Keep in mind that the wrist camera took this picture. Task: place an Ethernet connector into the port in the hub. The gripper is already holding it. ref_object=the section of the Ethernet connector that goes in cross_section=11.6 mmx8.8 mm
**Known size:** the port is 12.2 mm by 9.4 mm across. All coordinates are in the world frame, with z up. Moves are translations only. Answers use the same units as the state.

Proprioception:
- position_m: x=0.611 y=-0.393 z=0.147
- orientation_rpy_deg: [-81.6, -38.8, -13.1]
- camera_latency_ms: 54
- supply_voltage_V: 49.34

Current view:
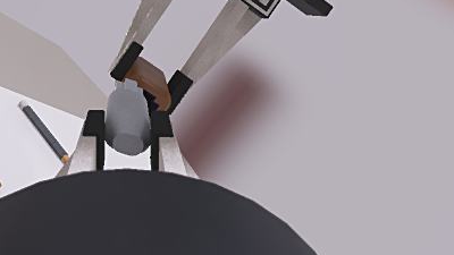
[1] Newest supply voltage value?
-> 49.34 V
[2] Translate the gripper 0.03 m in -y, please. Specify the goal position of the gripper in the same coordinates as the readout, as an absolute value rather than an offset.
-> x=0.611 y=-0.423 z=0.147
